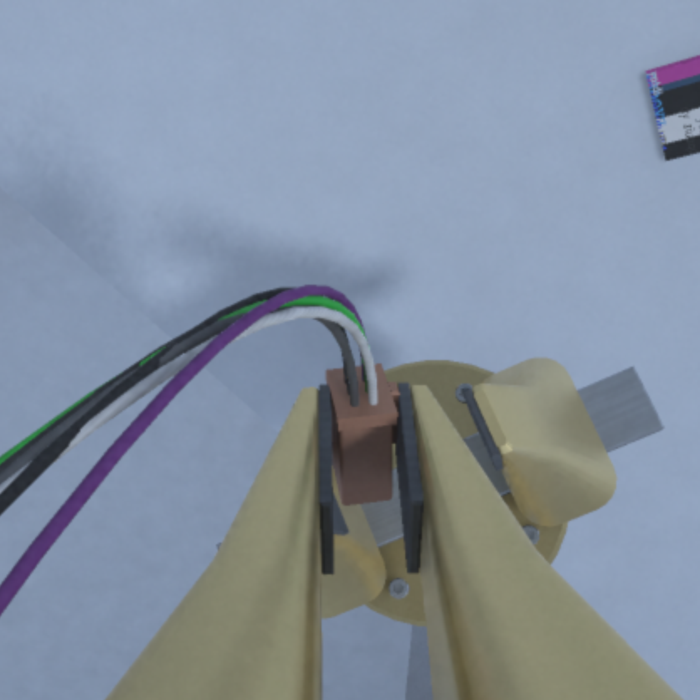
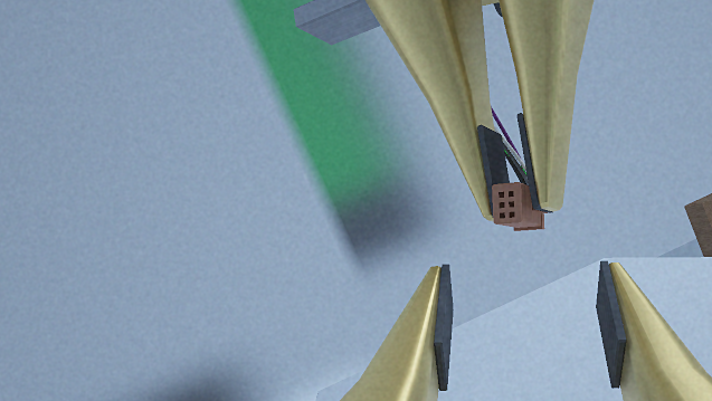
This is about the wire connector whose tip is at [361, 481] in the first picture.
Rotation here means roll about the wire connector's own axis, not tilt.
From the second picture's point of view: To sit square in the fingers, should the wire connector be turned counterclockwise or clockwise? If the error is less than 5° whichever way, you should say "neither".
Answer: Counterclockwise
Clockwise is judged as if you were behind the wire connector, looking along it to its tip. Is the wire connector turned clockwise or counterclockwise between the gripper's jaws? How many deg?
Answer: 8° counterclockwise
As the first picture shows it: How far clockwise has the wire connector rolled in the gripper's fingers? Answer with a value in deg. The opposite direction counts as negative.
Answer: -8
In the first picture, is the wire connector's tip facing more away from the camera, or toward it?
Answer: Away
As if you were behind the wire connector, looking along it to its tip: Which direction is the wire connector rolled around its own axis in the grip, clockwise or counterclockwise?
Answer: Counterclockwise
